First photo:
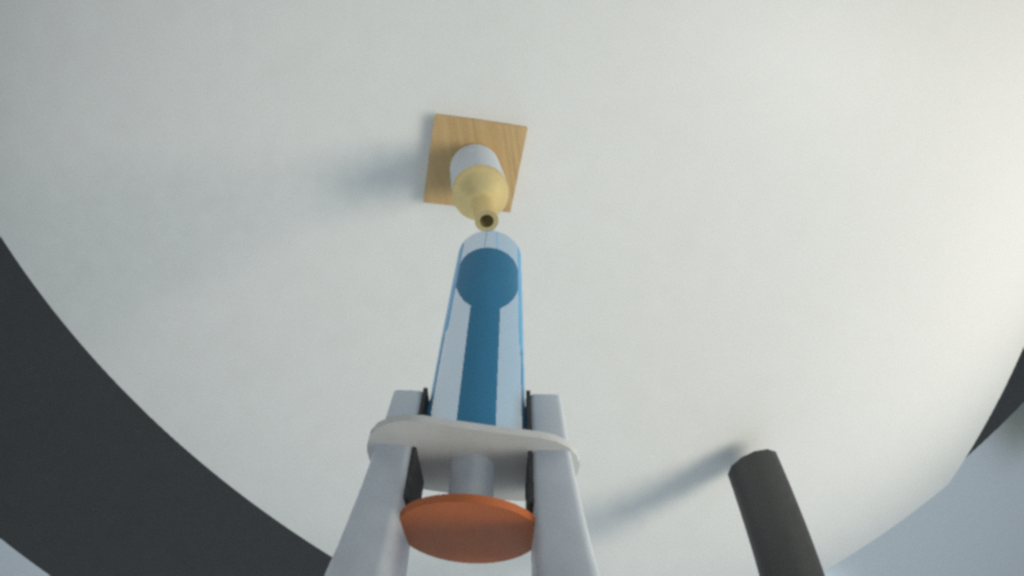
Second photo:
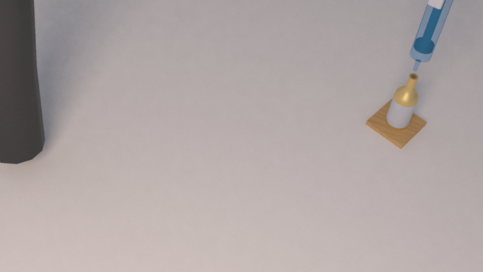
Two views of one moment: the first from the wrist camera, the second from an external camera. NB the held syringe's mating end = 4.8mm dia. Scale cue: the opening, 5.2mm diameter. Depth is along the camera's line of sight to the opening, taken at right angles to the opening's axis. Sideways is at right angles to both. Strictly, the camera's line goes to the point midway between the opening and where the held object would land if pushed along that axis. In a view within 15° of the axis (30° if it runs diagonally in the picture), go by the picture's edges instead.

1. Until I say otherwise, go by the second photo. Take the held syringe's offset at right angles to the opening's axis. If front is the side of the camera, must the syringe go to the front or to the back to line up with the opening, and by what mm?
To the back, 0.7 mm.
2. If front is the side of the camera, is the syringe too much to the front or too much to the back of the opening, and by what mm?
Too much to the front, 0.7 mm.
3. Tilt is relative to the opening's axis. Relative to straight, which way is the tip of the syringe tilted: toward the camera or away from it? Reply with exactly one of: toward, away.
toward
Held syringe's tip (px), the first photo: [491, 234]
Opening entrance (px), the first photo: [486, 221]
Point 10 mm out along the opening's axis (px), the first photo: [489, 232]
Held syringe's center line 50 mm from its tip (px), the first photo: [484, 322]
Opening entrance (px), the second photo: [413, 76]
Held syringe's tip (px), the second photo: [414, 70]
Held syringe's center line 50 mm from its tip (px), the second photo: [430, 27]
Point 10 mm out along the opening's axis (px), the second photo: [416, 69]
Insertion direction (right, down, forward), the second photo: [-0.05, 0.61, 0.79]
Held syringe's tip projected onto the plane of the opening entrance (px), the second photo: [412, 76]
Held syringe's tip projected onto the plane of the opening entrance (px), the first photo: [489, 223]
